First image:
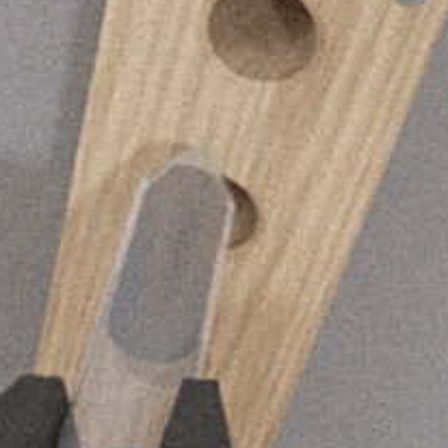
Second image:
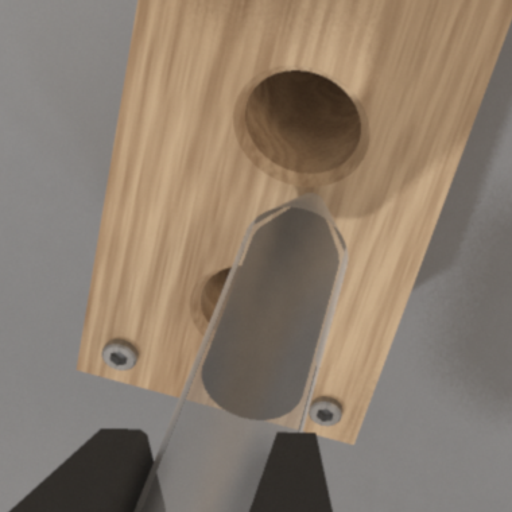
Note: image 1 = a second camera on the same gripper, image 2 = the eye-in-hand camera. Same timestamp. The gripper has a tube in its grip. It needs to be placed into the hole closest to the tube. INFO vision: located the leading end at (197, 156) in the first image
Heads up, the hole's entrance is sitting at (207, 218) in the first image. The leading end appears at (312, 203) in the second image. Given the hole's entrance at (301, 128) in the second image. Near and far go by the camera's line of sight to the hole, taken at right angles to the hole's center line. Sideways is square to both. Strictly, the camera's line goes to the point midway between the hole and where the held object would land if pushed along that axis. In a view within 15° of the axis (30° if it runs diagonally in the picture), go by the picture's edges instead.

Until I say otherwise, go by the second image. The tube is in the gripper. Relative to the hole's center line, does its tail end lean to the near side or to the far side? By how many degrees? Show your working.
If it were straight, the tube would be seen about 34° from end-on
It's seen about 33° from end-on
Its tail end leans 34 - 33 = 1° to the near side, so its leading end points to the far side
Answer: near side, 1°

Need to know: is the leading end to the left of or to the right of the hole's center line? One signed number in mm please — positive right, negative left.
+3.9

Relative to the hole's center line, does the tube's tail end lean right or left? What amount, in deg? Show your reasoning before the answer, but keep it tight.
Leading end at (312, 203)
50 mm back along its center line: (220, 479)
If it were straight, that would be at (228, 486)
The difference has a component of 9.6 px left
At about 10.88 px/mm, that's 9.6 / 10.88 = 0.9 mm
Its tail end leans asin(0.9 / 50) = 1° that way, so its leading end points right
Answer: left, 1°

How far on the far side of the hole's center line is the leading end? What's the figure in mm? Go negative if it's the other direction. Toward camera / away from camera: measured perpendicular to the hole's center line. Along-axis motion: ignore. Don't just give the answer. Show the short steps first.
The second image: leading end at (312, 203), hole at (301, 128)
The first image: leading end at (197, 156), hole at (207, 218)
Let g be the gap along the axis, d the offset away from the second image's camera, and s the offset to the right in the second image
s ≈ 3.9 mm
In the second image it looks 8.3 mm out along the axis: 0.51 g + 0.86 d - 0.02 s = 8.3
In the first image it looks -7.8 mm out along the axis: 0.6 g - 0.8 d - 0.04 s = -7.8
Solving: g = 0.1 mm, d = 9.7 mm
Answer: +9.7
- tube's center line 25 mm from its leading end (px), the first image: (168, 271)
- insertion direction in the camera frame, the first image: [0.00, -0.65, 0.76]
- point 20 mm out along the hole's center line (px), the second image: (271, 218)
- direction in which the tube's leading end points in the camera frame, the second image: [0.03, -0.62, 0.78]
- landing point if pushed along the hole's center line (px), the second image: (312, 202)
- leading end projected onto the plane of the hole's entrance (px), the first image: (197, 155)

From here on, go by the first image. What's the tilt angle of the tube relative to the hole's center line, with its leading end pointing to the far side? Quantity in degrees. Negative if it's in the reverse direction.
-1
